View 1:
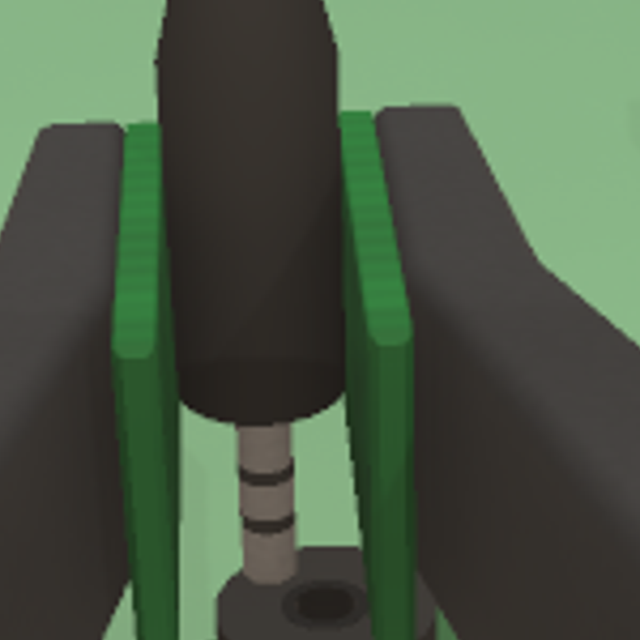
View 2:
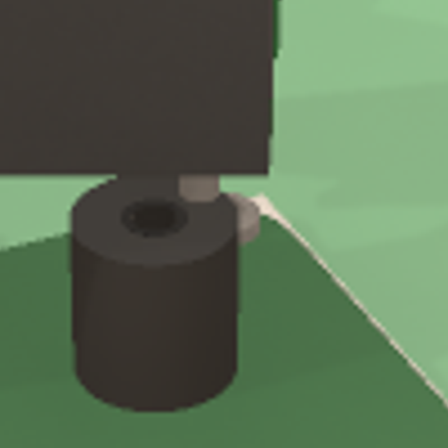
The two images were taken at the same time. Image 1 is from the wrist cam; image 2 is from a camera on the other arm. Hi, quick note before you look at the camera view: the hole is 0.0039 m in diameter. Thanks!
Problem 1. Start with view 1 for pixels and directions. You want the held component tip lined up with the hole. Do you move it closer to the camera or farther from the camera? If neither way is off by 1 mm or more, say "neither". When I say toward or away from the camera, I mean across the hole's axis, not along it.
Closer

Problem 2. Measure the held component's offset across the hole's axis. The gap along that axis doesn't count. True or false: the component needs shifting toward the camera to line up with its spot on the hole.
True

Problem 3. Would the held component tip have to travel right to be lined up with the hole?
Yes

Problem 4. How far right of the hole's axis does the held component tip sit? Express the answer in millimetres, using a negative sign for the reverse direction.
-3.4
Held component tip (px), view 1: (270, 575)
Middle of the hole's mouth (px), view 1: (325, 604)
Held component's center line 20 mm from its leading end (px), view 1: (257, 296)
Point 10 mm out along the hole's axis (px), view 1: (321, 469)
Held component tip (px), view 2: (199, 196)
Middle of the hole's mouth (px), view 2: (154, 218)
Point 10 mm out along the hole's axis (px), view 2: (153, 115)
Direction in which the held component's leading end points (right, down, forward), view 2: [-0.07, 0.81, 0.58]
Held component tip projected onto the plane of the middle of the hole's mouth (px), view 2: (199, 197)
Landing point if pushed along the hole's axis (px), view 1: (270, 576)

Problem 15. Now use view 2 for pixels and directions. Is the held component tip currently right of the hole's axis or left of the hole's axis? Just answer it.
Right
